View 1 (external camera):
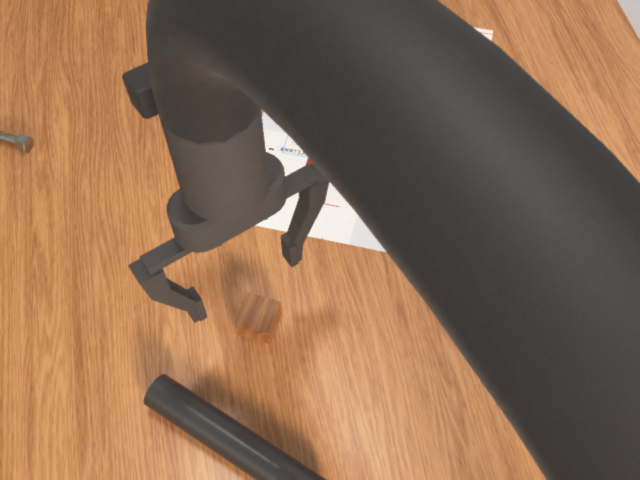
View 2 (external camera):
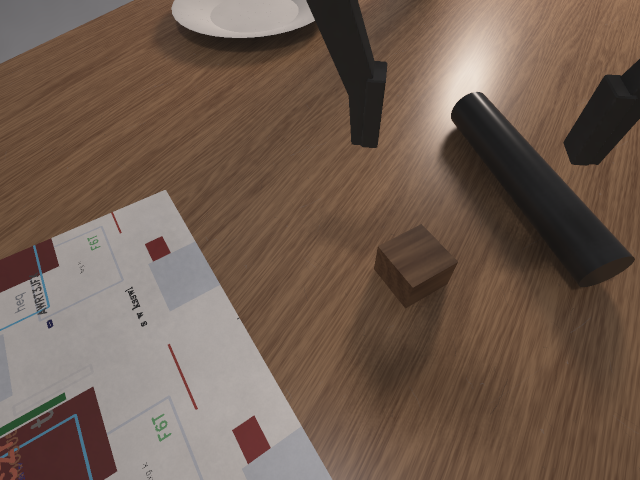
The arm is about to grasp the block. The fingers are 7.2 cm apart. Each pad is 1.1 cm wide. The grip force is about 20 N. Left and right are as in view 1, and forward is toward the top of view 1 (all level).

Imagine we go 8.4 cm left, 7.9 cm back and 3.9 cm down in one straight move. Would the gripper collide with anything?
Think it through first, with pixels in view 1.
Path of the gripper's tip: [245, 285] to [130, 406]
Height above the table: 9.0 cm to 5.1 cm
Nothing is in the way.
Answer: No
